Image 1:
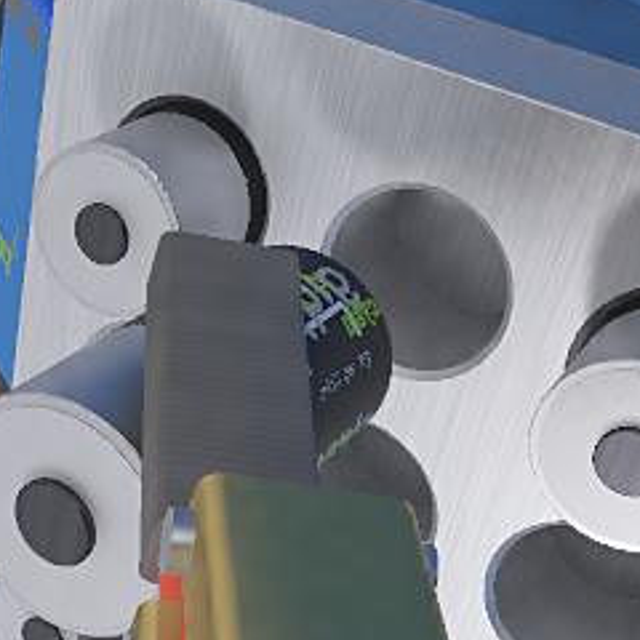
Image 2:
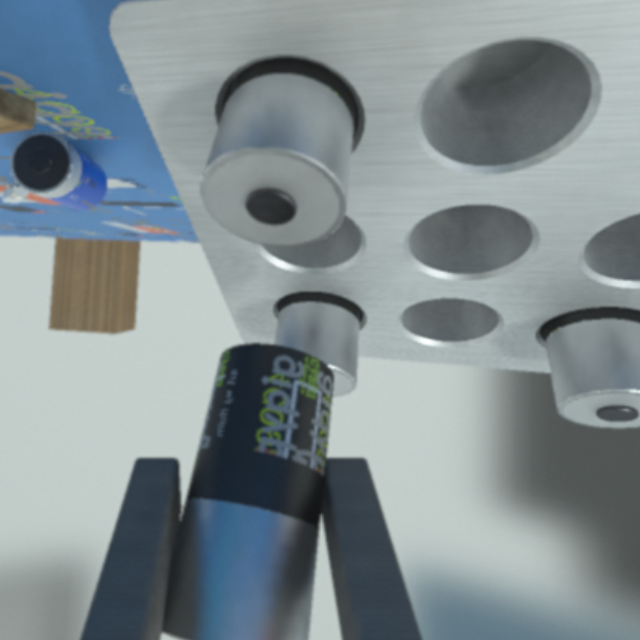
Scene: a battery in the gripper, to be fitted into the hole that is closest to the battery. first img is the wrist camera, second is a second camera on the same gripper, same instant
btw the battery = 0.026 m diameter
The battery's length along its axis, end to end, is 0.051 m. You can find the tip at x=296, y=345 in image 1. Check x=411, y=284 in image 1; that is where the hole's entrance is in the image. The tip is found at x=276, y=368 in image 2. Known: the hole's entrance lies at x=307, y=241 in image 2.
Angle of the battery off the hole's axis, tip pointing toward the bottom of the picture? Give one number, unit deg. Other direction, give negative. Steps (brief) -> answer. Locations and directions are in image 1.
Tip at x=296, y=345
50 mm back along its center line: x=58, y=519
If it were straight, that would be at x=59, y=526
The difference has a component of 6.7 px toward the top of the picture
At about 8.93 px/mm, that's 6.7 / 8.93 = 0.8 mm
Its tail end leans asin(0.8 / 50) = 1° that way, so its tip points toward the bottom of the picture
Answer: 1

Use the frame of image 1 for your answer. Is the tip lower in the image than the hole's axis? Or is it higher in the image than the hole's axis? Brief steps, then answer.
Tip at x=296, y=345, hole at x=411, y=284
Gap along the axis ≈ 35.1 mm
Pushed straight in, it lands at x=407, y=260
Its miss has a component of 22.8 px toward the top of the picture
Scale that way ≈ 6.53 px/mm
Offset = 22.8 / 6.53 = 3.5 mm
Answer: higher

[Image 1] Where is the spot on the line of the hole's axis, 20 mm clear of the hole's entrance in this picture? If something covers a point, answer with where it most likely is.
x=353, y=331

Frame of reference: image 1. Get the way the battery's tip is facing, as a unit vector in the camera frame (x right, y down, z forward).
[0.52, -0.38, 0.76]

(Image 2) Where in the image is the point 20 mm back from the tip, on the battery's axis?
x=260, y=460

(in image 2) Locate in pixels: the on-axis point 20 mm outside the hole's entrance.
x=298, y=307

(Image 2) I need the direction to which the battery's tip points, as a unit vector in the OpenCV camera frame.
[0.19, -0.79, 0.58]

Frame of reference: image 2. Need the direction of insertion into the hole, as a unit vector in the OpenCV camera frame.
[0.18, -0.79, 0.58]

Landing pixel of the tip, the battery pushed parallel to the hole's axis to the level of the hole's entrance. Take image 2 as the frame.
x=295, y=245

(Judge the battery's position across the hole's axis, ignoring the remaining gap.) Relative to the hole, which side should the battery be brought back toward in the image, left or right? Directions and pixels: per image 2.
Right

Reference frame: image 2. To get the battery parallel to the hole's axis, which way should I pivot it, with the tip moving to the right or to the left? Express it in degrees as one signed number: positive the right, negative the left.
-1
